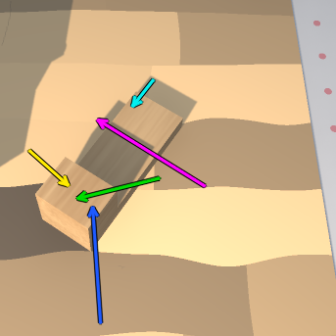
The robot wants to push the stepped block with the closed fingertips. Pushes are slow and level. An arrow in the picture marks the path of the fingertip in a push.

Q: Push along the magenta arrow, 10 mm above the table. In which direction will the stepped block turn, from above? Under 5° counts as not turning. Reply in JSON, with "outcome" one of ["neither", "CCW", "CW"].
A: {"outcome": "CCW"}
